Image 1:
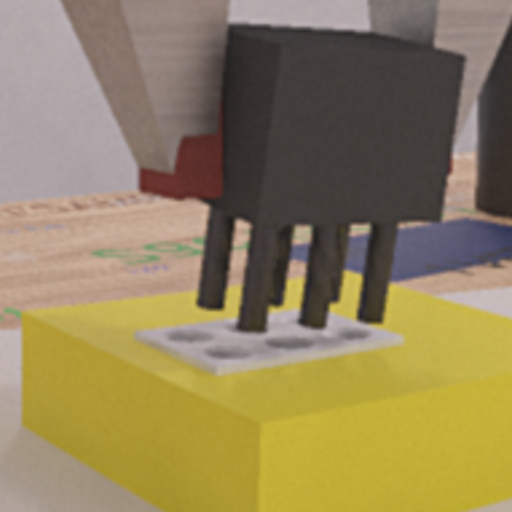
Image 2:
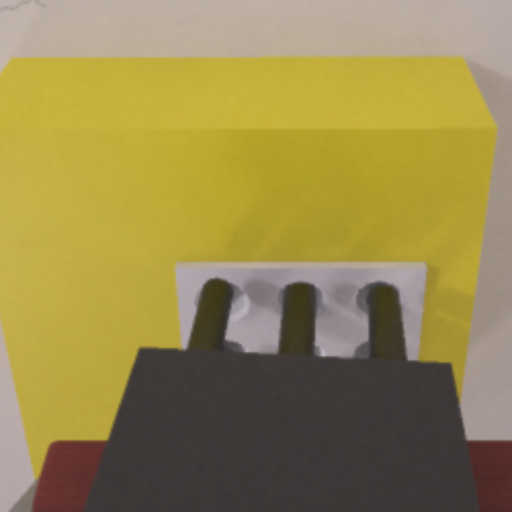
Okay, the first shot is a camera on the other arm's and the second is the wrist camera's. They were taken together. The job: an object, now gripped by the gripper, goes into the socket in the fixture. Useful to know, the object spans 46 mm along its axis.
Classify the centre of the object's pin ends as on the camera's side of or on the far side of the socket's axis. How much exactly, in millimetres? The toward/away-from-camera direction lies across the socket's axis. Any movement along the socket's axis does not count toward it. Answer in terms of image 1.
4.5 mm to the camera's side

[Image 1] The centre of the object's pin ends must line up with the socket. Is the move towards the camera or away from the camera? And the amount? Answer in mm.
4.5 mm away

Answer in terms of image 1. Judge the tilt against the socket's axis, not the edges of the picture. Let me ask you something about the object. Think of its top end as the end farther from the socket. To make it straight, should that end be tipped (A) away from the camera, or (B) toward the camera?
A

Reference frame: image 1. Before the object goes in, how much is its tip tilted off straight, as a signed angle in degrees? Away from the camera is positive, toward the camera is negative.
+2.4°

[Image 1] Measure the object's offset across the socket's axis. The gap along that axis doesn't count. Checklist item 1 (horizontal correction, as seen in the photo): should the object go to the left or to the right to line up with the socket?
Left

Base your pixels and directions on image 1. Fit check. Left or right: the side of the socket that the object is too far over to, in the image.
Right

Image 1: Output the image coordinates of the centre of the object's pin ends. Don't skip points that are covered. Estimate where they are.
(290, 314)

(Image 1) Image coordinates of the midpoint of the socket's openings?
(268, 335)

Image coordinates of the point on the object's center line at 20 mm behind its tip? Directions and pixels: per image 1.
(307, 196)

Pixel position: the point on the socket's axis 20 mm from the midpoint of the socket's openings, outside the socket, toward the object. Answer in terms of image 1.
(271, 218)

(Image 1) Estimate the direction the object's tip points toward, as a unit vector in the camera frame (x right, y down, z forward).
[-0.12, 0.99, 0.09]

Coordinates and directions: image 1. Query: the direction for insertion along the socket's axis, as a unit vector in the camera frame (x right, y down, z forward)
[-0.02, 1.00, 0.04]

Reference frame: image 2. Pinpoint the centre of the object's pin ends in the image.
(299, 328)

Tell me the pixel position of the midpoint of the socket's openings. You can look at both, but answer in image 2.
(300, 331)

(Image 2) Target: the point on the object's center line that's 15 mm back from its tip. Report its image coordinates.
(294, 411)

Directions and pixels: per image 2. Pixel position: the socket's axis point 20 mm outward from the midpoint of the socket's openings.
(303, 451)

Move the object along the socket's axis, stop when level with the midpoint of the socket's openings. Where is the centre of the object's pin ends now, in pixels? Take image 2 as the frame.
(299, 304)

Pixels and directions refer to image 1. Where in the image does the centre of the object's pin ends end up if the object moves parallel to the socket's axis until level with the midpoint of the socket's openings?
(289, 342)

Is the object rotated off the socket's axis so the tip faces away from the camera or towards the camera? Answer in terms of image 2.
Away
